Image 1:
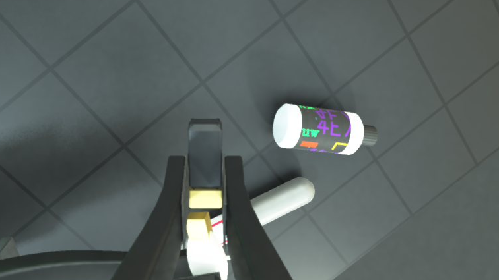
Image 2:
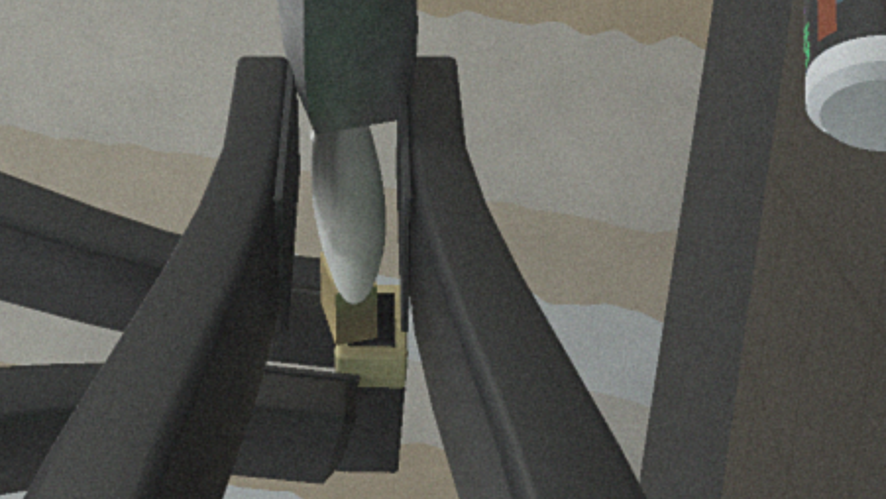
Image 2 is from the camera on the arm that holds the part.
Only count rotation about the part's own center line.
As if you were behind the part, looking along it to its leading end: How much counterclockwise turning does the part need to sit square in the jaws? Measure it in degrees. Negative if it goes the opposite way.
-15.9
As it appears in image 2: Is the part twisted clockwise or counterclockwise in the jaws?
Counterclockwise
